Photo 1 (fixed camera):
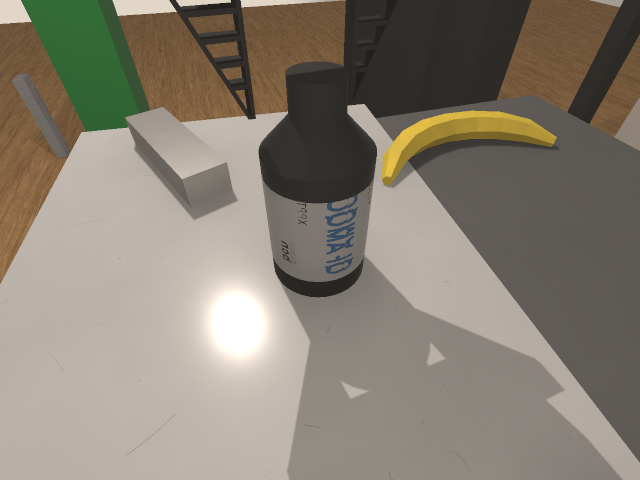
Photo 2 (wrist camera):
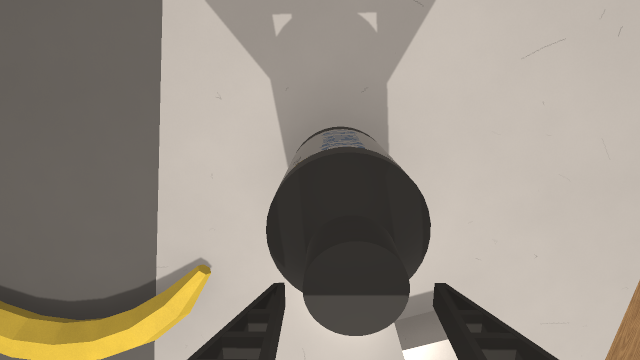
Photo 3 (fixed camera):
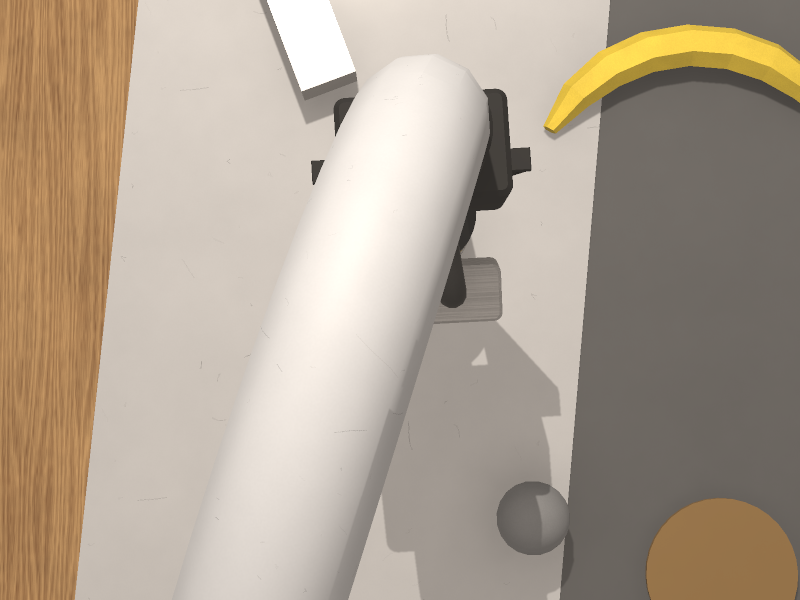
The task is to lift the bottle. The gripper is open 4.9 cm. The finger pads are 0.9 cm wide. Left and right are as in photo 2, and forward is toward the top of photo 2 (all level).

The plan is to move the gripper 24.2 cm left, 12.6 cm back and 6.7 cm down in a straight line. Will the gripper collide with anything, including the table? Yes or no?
No
